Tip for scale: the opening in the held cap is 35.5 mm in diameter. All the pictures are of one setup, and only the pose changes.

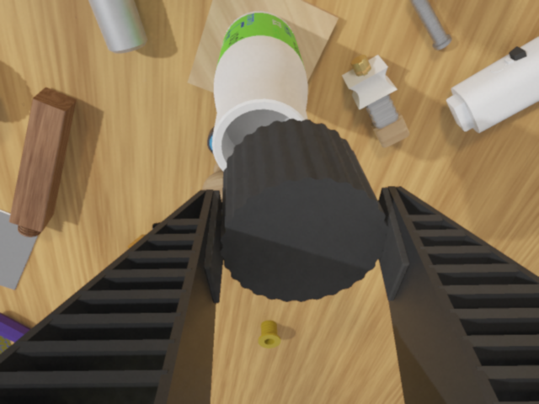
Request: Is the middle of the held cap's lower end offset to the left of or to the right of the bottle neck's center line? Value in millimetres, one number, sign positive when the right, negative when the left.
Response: 8.1

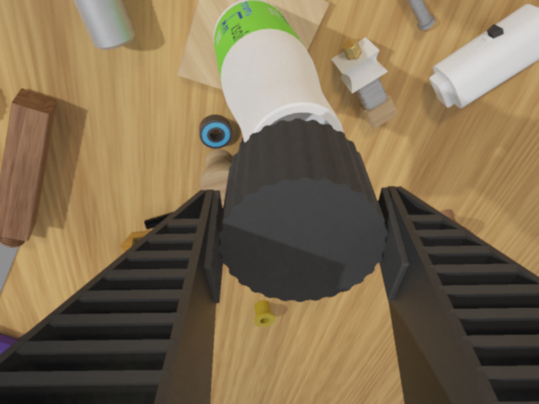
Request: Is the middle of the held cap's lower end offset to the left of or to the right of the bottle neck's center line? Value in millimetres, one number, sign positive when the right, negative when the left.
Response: -4.0

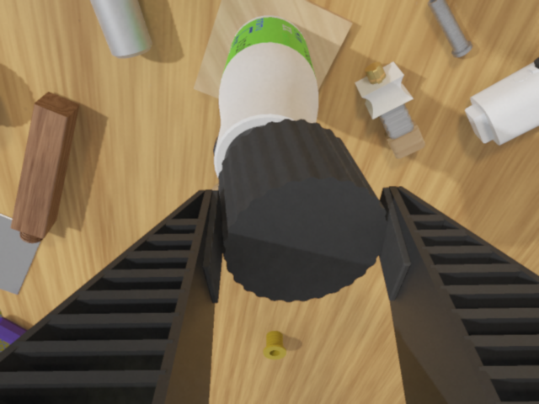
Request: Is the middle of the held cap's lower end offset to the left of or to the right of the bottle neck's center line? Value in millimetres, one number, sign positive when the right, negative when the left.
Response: 5.3

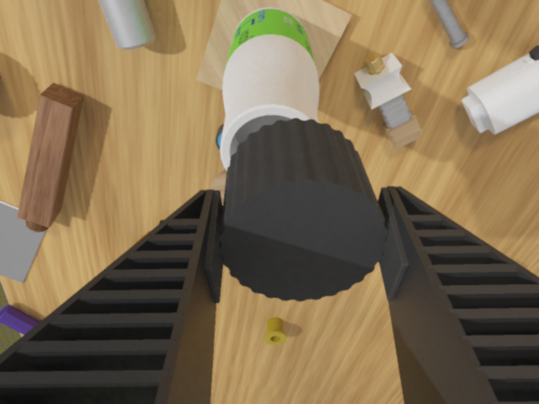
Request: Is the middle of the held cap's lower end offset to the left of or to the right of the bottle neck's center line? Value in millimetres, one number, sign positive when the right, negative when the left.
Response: 6.5

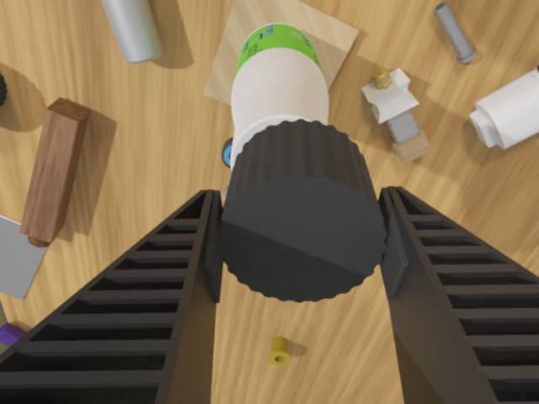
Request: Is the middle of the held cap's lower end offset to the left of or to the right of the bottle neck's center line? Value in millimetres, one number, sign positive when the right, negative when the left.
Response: 4.5

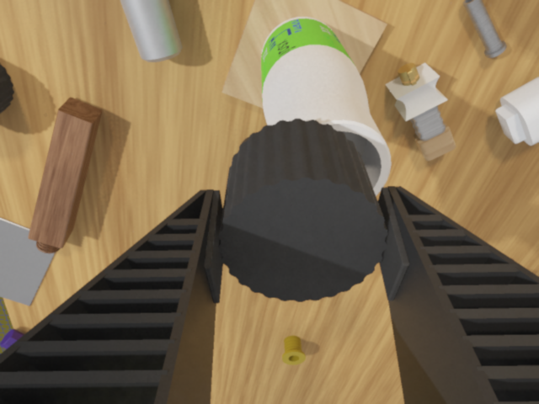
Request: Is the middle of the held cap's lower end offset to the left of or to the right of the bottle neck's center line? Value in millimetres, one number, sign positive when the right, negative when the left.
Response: -11.8

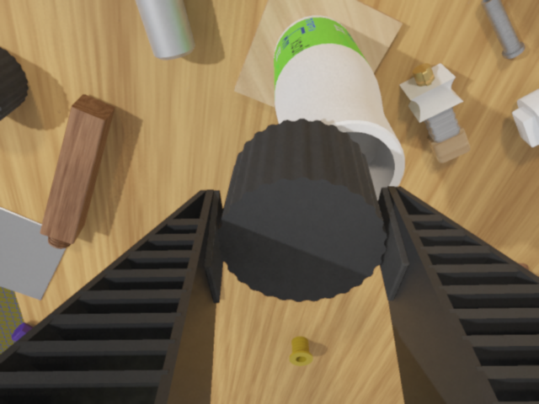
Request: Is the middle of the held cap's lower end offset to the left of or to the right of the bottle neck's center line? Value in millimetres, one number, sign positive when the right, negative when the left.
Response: -14.0

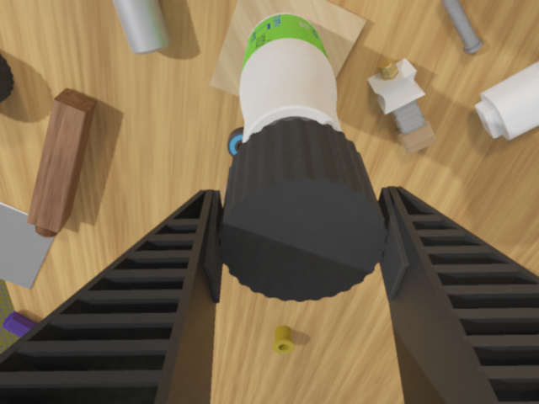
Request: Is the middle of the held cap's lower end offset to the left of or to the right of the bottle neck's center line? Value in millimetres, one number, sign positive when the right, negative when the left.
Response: 0.0
